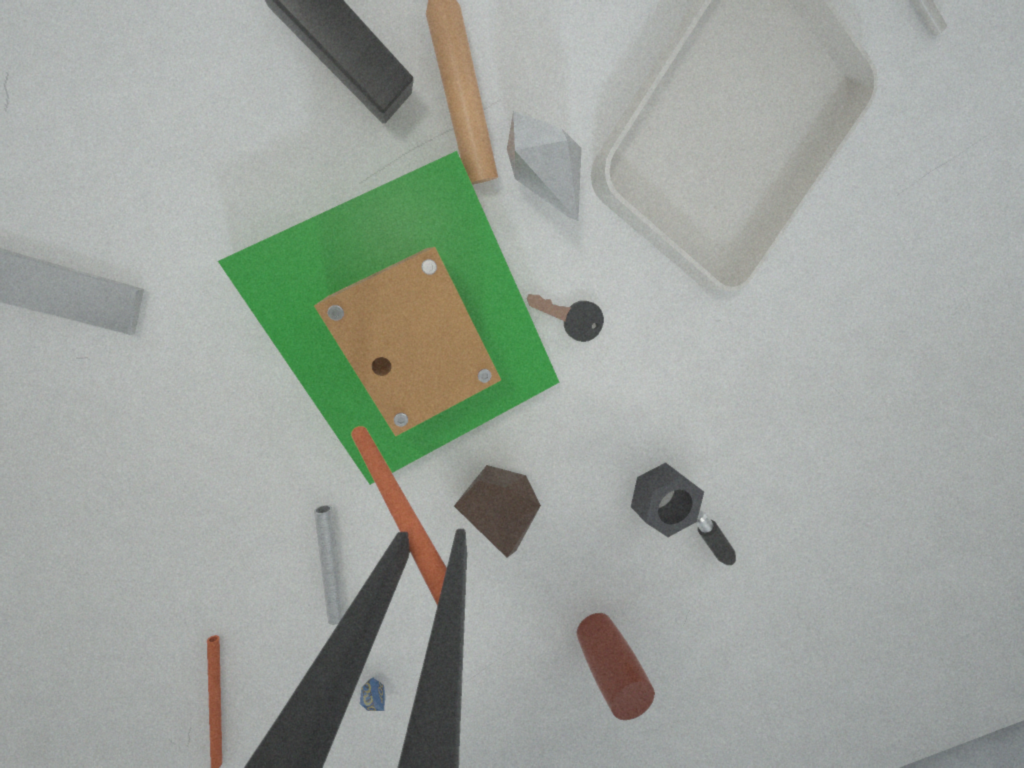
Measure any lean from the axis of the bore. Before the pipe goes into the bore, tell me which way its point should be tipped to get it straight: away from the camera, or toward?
Away
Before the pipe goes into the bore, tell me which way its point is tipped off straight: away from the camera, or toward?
Toward
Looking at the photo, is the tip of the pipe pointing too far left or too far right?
It's pointing too far left.
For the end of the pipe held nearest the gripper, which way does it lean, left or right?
right
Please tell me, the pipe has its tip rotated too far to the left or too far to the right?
Too far to the left.
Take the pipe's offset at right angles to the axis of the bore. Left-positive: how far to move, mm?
-4.7 mm
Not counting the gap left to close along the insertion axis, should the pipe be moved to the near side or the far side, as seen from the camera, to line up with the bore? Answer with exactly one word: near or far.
near
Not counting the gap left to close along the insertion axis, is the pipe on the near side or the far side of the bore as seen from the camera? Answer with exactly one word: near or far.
far
